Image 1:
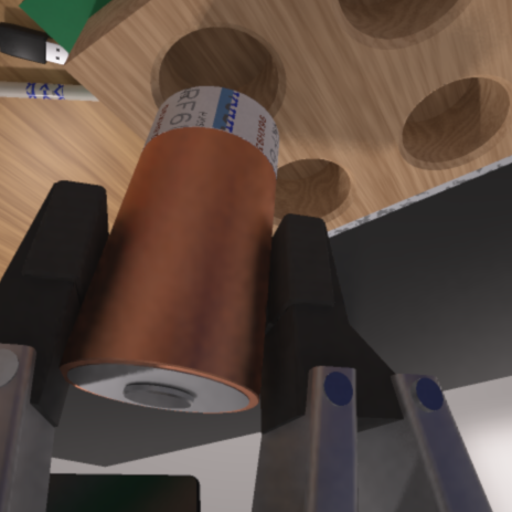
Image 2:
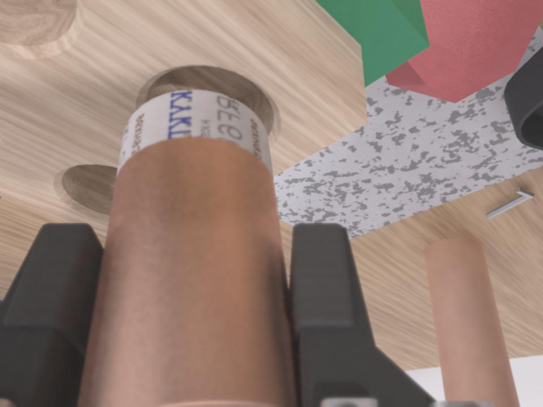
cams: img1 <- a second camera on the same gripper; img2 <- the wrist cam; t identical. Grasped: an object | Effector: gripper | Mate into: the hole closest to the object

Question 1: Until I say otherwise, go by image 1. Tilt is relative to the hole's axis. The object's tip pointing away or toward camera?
toward
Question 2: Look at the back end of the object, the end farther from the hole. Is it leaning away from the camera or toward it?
Away
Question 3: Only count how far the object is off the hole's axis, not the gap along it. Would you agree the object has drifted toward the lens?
No
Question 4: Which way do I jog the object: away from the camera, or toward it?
toward
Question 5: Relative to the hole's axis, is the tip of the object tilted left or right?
Right
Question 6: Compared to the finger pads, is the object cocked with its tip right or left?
Right
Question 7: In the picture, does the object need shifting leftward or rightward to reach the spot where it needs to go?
It needs shifting rightward.
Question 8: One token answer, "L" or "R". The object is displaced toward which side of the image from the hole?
L
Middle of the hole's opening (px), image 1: [219, 89]
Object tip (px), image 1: [217, 137]
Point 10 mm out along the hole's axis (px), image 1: [220, 109]
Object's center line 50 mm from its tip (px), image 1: [174, 325]
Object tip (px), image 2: [197, 147]
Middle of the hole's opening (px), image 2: [209, 122]
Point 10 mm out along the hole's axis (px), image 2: [204, 152]
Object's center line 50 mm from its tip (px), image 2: [195, 362]
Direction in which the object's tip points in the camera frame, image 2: [-0.10, -0.77, 0.63]
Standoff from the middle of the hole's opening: 14 mm
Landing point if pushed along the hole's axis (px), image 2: [205, 105]
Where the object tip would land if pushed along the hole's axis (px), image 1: [216, 107]
